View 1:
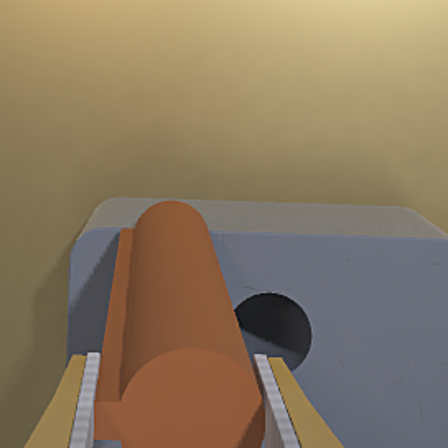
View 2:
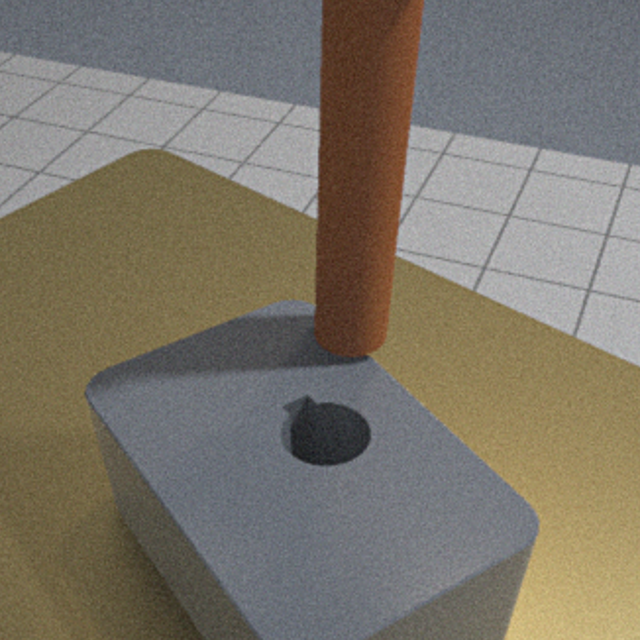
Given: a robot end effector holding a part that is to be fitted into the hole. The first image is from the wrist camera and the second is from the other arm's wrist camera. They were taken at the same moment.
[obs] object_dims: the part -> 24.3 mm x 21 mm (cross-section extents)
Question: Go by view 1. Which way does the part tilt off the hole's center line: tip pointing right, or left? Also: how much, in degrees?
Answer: left, 2.8°
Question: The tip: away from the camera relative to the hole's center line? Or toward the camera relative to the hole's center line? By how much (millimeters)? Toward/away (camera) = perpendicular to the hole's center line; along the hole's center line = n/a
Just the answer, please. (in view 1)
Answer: toward, 30.9 mm
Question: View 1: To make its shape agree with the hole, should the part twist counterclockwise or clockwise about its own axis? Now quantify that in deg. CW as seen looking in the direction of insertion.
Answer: clockwise, 0.5°
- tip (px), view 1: (171, 238)
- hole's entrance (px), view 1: (268, 335)
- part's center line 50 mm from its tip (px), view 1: (177, 294)
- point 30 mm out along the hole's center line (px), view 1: (281, 379)
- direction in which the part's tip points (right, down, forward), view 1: [-0.02, -0.01, 1.00]
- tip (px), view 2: (350, 332)
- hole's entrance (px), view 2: (325, 433)
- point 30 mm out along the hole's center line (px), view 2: (326, 340)
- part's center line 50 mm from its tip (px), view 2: (361, 166)
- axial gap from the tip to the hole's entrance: 3.3 mm
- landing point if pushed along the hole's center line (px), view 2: (350, 341)
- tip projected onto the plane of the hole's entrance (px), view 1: (171, 235)
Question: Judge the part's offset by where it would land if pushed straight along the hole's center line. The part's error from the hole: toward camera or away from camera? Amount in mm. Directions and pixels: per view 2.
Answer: Away from camera, 38.3 mm.
